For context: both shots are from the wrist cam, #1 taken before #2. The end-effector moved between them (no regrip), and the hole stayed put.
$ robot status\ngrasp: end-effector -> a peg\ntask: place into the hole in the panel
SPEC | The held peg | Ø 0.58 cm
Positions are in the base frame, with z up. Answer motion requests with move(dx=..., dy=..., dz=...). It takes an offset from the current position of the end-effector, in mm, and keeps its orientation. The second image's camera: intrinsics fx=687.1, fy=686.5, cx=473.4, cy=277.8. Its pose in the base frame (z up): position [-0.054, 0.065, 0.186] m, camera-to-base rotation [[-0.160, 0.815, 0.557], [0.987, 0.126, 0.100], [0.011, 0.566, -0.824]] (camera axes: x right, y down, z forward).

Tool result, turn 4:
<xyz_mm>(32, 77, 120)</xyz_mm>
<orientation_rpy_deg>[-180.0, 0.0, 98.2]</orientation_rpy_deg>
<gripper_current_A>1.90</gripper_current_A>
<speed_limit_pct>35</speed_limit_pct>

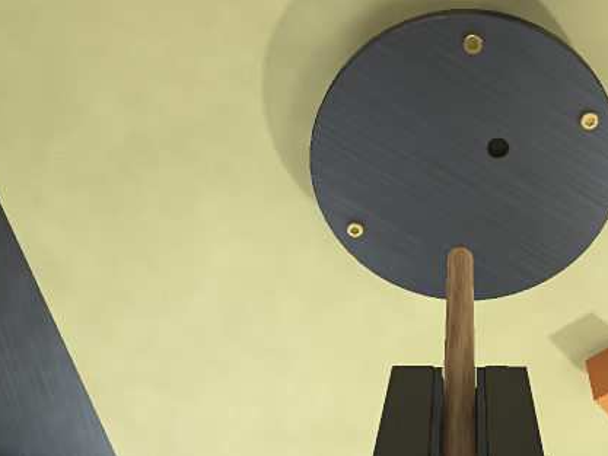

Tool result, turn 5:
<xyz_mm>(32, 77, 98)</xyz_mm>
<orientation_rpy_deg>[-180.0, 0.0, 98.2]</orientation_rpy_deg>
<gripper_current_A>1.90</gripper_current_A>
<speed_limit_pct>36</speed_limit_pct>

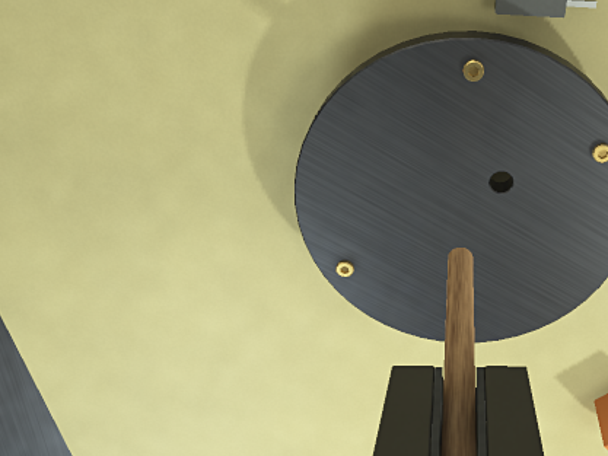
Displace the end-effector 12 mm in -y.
move(dx=0, dy=-12, dz=0)
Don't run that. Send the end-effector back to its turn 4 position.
move(dx=0, dy=0, dz=22)
